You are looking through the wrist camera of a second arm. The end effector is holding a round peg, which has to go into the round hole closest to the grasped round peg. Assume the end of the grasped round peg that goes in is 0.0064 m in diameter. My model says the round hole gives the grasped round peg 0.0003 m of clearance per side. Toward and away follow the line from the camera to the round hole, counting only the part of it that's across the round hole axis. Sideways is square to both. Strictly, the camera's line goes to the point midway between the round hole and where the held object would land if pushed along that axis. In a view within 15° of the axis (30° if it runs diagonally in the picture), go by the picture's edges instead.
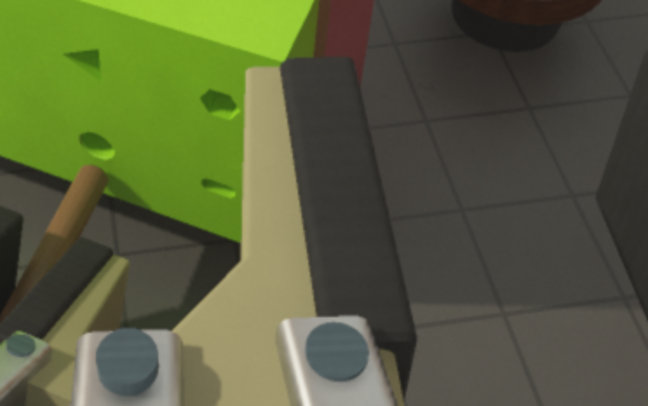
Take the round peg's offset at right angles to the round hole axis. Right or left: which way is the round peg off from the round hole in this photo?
It's off to the right.
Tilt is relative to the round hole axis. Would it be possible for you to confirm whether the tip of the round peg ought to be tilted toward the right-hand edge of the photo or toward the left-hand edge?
It ought to be tilted toward the right-hand edge.
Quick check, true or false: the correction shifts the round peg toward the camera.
True
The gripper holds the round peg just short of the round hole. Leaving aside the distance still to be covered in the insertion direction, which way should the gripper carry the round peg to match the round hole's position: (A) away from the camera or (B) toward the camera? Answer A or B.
B
